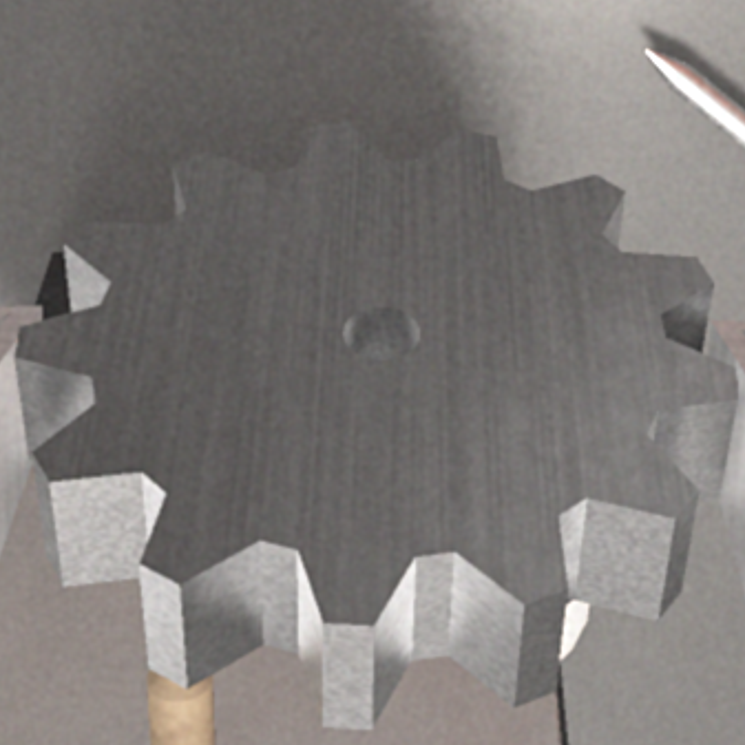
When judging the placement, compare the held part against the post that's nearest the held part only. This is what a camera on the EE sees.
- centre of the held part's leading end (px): (379, 433)
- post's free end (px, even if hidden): (179, 665)
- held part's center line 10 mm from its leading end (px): (381, 339)
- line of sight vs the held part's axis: 44 degrees
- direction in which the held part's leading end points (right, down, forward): [-0.05, 0.81, 0.59]
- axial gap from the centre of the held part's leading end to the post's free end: 22 mm
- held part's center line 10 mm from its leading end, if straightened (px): (382, 328)
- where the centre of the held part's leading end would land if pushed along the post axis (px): (373, 645)
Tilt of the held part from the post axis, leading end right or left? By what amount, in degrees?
right, 1 degree
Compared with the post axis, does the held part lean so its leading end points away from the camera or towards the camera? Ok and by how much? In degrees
away, 8 degrees
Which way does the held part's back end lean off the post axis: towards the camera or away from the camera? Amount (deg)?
towards, 8 degrees
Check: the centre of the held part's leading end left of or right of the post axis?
right
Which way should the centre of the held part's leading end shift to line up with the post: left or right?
left
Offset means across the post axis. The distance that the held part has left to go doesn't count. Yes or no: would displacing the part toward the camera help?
Yes
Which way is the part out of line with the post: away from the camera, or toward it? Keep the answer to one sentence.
It is out of line away from the camera.
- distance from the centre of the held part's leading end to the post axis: 16 mm
